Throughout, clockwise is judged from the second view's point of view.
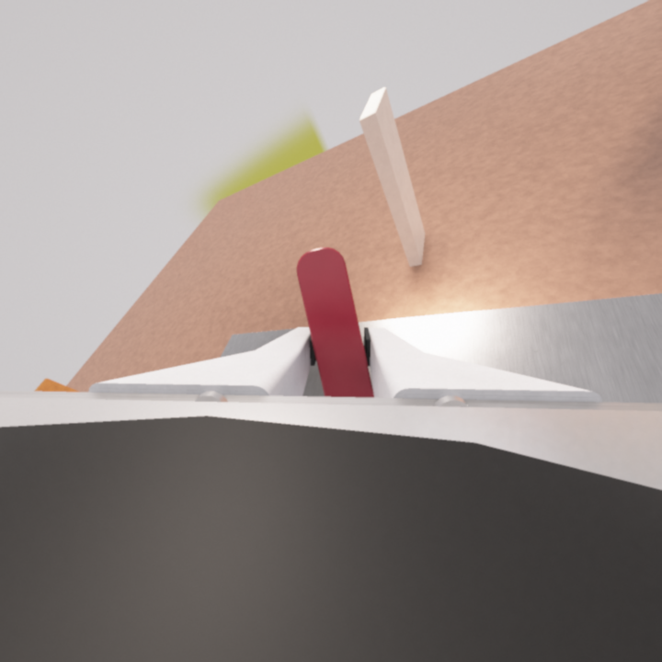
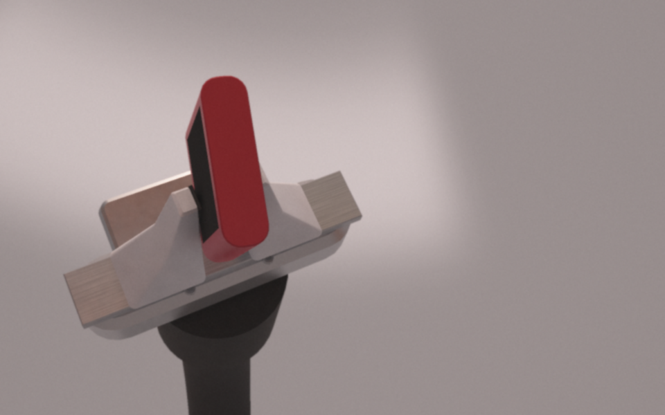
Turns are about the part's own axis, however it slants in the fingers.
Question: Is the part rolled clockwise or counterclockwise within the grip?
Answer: clockwise

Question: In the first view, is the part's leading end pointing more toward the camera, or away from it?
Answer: away
